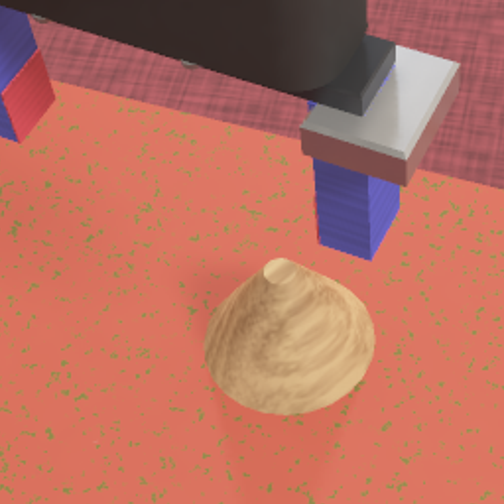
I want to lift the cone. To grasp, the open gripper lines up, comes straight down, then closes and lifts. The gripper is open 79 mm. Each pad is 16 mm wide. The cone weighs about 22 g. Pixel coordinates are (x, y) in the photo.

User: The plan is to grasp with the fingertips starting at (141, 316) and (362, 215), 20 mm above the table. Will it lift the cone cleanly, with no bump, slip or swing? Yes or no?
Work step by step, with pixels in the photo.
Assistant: Way in: clear.
The fingers overlap it by 8 mm from their tips.
They meet a corner or a slope.
That's too steep for friction to hold.
Answer: No
